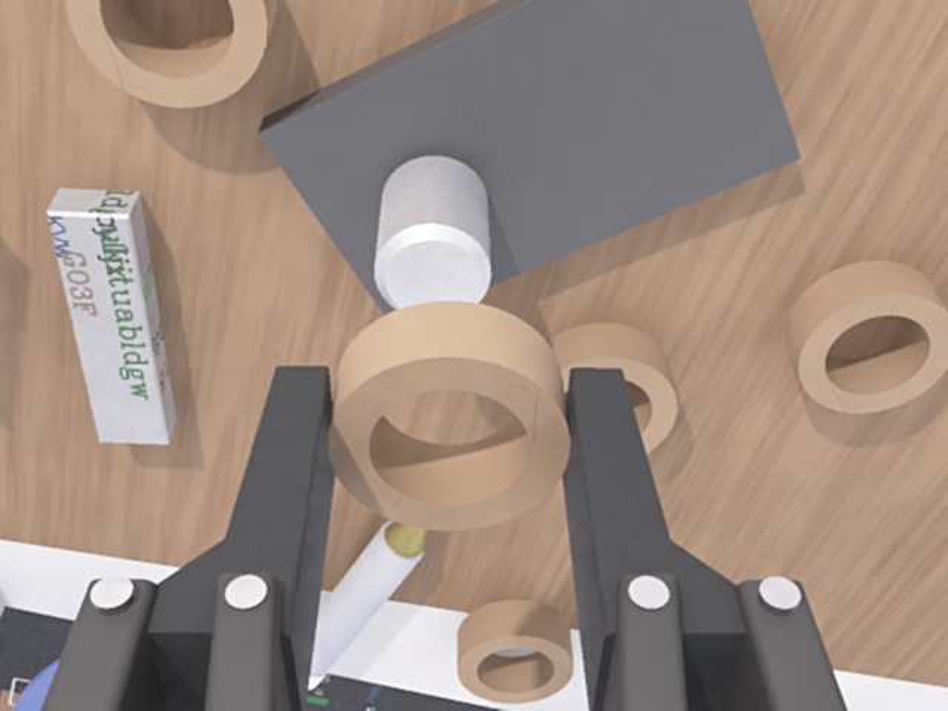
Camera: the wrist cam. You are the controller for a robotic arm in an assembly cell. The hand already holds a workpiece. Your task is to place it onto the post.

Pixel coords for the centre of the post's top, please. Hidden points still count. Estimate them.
[432, 280]
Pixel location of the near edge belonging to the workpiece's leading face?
[452, 299]
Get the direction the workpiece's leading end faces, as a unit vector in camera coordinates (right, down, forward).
[-0.01, -0.63, 0.77]
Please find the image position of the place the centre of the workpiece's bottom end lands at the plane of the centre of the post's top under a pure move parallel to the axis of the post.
[450, 257]
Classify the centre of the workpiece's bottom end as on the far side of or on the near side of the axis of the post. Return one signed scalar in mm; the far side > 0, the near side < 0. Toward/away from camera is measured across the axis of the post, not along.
-5
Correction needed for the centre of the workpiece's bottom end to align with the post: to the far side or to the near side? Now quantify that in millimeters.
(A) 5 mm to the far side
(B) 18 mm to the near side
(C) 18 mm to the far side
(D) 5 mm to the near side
A
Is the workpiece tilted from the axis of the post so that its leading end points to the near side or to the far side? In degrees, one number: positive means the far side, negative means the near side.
0.0
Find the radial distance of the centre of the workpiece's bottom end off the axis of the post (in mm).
6 mm
